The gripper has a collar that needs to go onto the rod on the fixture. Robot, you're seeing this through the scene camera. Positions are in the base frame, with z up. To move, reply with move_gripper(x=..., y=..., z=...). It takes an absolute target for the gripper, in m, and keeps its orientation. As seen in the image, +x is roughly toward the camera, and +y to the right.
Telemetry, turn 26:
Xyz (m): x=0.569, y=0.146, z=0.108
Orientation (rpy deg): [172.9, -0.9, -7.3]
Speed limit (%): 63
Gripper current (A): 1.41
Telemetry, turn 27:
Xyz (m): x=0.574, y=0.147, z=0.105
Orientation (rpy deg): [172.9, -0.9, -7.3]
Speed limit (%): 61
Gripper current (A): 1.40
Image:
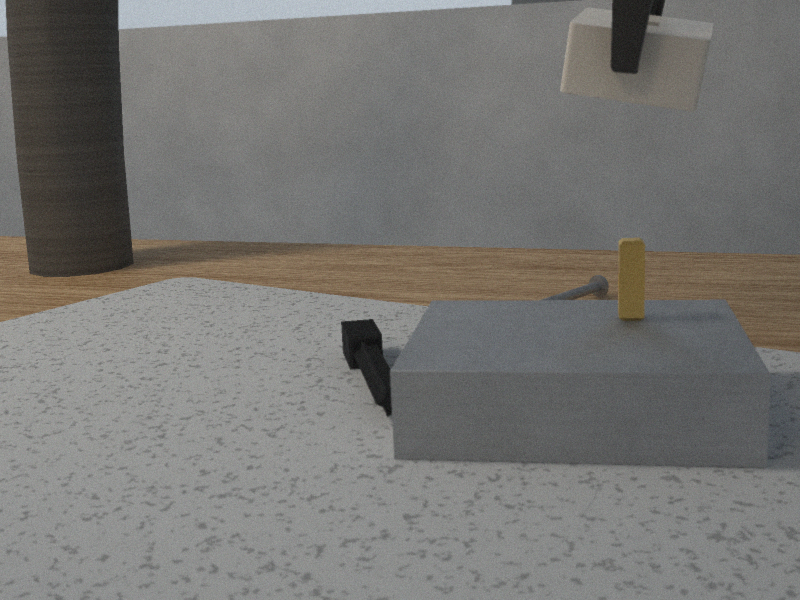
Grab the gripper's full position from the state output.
x=0.574, y=0.147, z=0.105

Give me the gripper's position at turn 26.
x=0.569, y=0.146, z=0.108

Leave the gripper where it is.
move_gripper(x=0.574, y=0.147, z=0.105)
